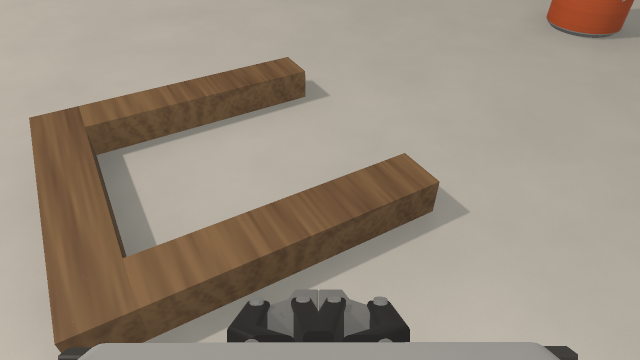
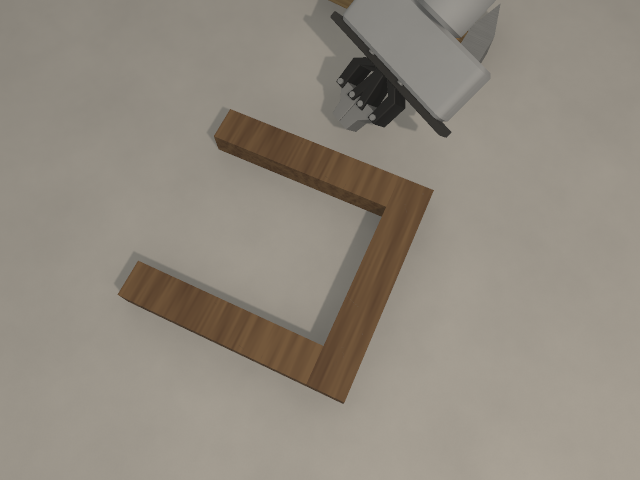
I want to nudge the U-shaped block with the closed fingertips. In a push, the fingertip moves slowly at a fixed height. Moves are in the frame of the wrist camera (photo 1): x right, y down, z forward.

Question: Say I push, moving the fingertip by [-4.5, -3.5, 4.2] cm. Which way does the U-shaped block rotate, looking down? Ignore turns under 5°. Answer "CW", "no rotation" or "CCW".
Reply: no rotation

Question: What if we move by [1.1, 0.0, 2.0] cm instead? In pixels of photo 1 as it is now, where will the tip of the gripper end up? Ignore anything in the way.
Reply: [344, 298]

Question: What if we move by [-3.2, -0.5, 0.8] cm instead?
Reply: [238, 294]

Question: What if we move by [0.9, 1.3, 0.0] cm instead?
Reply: [341, 347]
